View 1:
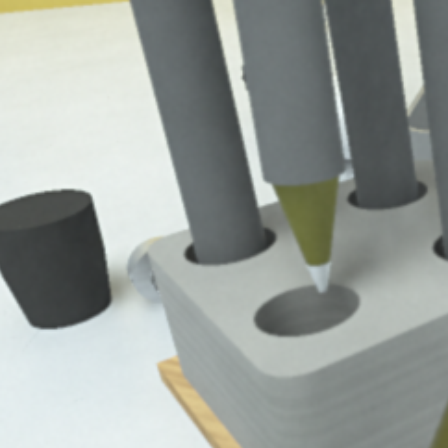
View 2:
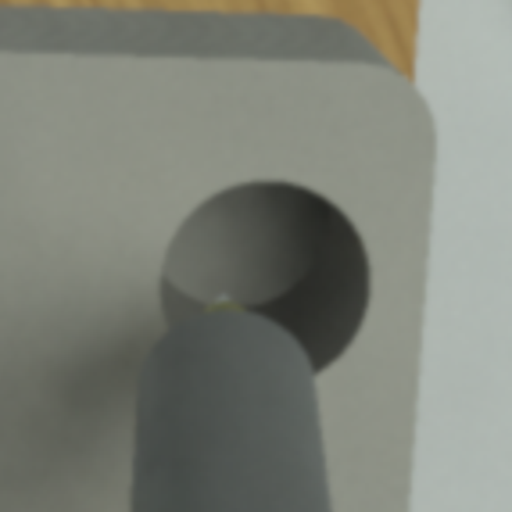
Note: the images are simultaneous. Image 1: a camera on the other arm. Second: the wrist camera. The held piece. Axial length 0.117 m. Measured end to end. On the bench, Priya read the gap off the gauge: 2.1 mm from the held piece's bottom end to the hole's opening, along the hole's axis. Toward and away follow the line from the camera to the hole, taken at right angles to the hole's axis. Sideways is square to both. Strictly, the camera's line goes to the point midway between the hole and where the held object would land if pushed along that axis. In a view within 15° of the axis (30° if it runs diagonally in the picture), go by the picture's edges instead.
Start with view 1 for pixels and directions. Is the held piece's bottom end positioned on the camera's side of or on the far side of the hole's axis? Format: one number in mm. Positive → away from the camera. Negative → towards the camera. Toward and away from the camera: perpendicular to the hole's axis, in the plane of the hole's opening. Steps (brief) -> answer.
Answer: View 1: leading end at (322, 290), hole at (307, 309)
View 2: leading end at (223, 303), hole at (265, 286)
Let g be the gap along the axis, d the offset away from view 1's camera, and s the offset to the right in view 1
s ≈ 3.7 mm
In view 1 it looks 3.2 mm out along the axis: 0.88 g + 0.47 d - 0.01 s = 3.2
In view 2 it looks -4.6 mm across the axis (right is positive): -0.71 d - 0.7 s = -4.6
Solving: g = 2.2 mm, d = 2.8 mm
=> 2.8
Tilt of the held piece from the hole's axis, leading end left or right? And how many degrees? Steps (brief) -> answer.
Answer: Leading end at (322, 290)
50 mm back along its center line: (286, 51)
If it were straight, that would be at (276, 57)
The difference has a component of 10.9 px right
At about 5.47 px/mm, that's 10.9 / 5.47 = 2.0 mm
Its back end leans asin(2.0 / 50) = 2° that way, so its leading end points left
=> 2° left
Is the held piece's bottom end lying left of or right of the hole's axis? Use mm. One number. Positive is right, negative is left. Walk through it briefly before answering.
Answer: Leading end at (322, 290), hole at (307, 309)
Gap along the axis ≈ 2.1 mm
Pushed straight in, it lands at (324, 299)
Its miss has a component of 18.4 px right
Scale that way ≈ 4.95 px/mm
Offset = 18.4 / 4.95 = 3.7 mm
=> 3.7
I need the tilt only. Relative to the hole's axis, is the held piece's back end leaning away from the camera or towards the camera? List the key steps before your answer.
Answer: If it were straight, the held piece would be seen about 63° from end-on
It's seen about 69° from end-on
Its back end leans 69 - 63 = 6° away from the camera, so its leading end points towards the camera
=> Away
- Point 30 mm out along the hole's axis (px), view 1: (279, 175)
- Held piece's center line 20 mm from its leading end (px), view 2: (226, 373)
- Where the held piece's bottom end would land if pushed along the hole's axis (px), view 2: (221, 298)
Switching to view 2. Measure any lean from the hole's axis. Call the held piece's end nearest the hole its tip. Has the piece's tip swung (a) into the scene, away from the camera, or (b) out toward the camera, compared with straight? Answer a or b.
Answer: b
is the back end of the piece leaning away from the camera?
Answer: yes
